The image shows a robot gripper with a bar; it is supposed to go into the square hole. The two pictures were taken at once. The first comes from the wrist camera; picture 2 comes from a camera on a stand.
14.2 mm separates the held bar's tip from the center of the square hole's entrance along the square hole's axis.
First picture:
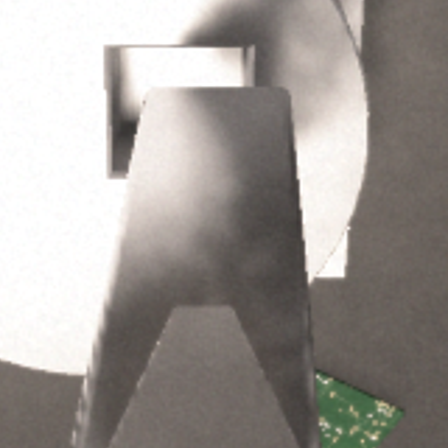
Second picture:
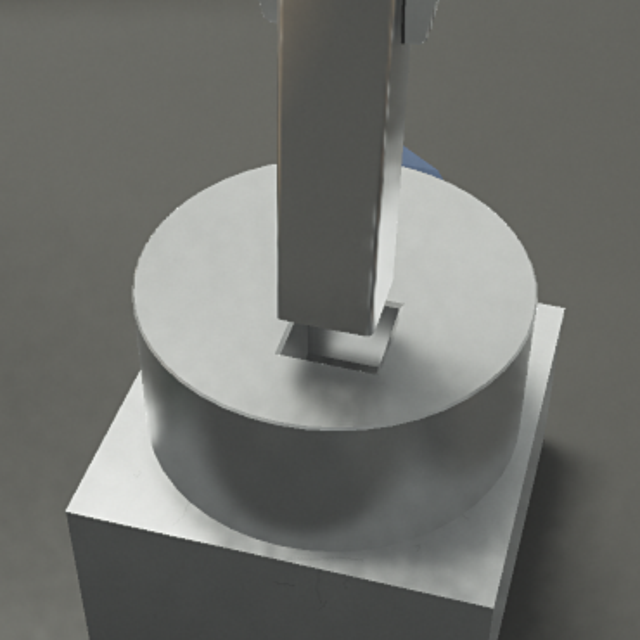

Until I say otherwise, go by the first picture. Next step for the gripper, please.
Swing the bar's back end 2.3 degrees right, pivoting on its leading end. Shift the bar 5.7 mm left. Then push it straight in.

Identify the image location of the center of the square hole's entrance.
[178, 113]

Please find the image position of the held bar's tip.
[218, 153]

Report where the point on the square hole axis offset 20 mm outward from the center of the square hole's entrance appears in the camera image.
[176, 172]

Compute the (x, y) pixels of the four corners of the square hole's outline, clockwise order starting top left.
[108, 49], [248, 49], [245, 175], [112, 174]

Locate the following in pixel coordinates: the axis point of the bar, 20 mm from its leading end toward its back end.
[214, 220]

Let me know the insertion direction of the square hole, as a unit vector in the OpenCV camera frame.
[0.03, -0.42, 0.91]

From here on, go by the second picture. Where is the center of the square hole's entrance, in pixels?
[341, 328]

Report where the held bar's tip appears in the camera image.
[335, 296]

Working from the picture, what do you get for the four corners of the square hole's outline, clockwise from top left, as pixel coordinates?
[307, 287], [400, 305], [376, 371], [279, 352]

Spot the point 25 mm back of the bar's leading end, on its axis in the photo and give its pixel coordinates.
[339, 196]

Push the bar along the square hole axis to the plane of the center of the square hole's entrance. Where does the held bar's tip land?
[334, 346]

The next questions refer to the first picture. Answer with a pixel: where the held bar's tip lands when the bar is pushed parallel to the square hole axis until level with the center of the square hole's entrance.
[216, 112]

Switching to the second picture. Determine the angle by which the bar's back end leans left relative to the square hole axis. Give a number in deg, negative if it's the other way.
-1.2

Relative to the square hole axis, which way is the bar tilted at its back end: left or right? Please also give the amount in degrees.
1.2 degrees right

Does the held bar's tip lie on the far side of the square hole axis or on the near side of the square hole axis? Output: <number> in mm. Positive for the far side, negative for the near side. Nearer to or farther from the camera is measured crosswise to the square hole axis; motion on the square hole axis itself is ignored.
-5.5

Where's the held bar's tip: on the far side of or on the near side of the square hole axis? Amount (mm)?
5.5 mm to the near side
